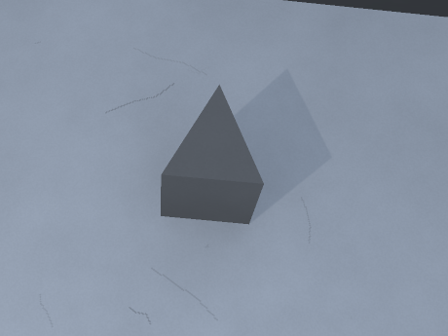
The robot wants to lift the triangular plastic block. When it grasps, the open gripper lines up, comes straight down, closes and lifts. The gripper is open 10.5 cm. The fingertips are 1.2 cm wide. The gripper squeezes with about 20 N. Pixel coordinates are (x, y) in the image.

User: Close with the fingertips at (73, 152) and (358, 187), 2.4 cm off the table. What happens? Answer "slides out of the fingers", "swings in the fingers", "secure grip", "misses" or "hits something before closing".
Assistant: secure grip
